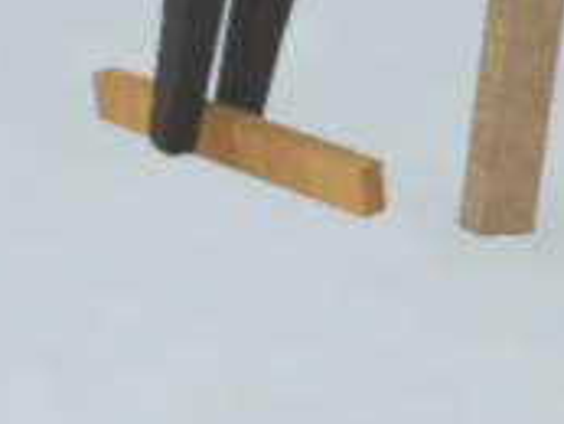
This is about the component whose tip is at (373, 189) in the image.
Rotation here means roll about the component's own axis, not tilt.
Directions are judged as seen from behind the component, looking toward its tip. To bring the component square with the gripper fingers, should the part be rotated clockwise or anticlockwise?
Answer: anticlockwise
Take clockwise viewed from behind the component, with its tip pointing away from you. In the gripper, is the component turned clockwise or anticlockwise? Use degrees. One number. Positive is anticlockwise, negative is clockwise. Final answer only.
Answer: -16.3
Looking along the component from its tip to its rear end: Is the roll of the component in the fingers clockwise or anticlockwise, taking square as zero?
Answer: anticlockwise
